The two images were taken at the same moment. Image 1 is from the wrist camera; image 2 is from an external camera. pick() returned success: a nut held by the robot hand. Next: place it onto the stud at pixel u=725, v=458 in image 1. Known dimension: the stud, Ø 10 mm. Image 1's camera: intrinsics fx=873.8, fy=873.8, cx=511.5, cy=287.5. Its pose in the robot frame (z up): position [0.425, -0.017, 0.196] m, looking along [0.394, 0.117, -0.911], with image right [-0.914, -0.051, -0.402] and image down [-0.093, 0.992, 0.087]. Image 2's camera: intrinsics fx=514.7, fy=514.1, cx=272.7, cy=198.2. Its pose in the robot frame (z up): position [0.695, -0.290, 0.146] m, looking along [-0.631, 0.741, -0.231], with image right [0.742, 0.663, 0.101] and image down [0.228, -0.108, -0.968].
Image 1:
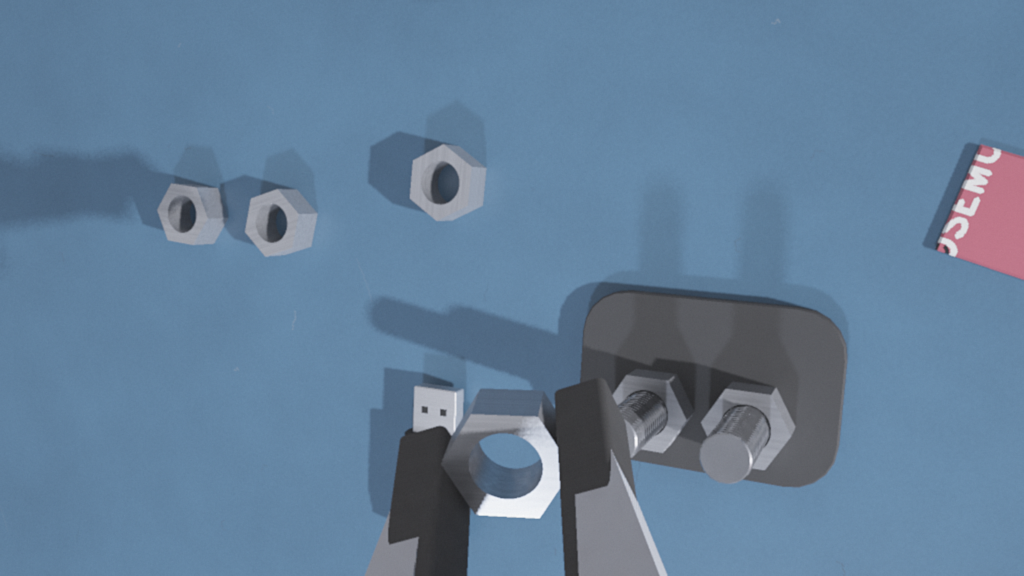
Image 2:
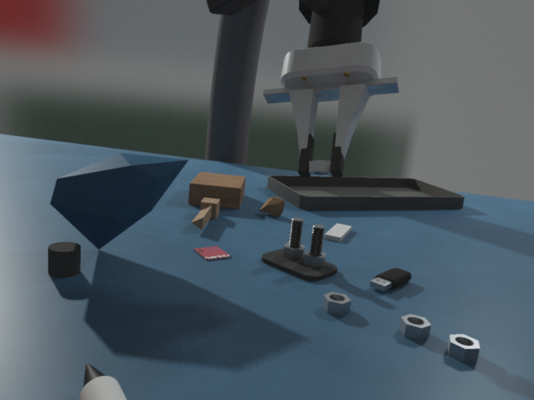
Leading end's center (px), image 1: (513, 437)
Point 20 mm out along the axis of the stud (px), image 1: (703, 491)
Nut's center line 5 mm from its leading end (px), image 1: (508, 454)
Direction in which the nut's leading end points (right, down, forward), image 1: [0.12, -0.33, 0.94]
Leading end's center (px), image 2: (320, 173)
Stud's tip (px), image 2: (297, 219)
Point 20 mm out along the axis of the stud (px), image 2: (300, 195)
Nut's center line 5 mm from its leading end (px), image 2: (320, 166)
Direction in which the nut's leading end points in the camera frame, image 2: [-0.03, 0.99, -0.13]
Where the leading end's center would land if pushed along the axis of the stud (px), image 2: (313, 229)
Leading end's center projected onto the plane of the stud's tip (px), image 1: (603, 382)

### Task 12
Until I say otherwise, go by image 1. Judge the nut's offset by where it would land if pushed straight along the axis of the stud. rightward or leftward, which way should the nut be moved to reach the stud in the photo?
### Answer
rightward

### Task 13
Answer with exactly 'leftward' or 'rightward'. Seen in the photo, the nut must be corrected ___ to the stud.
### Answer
rightward

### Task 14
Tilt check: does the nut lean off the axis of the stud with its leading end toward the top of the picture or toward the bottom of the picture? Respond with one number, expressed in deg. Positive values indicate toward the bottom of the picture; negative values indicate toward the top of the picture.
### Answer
-14

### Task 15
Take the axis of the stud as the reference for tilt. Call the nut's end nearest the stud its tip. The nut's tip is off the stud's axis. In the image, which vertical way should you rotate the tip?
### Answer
Down

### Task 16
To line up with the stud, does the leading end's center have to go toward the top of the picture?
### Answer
No

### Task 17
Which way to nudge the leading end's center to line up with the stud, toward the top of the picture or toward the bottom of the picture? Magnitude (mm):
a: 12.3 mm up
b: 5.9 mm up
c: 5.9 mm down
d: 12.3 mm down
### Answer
d

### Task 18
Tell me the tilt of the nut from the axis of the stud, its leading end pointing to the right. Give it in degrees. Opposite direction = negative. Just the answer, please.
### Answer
-16

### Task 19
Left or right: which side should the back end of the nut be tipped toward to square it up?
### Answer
Left

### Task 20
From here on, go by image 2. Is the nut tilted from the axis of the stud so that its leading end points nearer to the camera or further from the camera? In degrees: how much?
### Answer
Nearer, 20°

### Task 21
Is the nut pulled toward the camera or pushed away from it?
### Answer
pulled
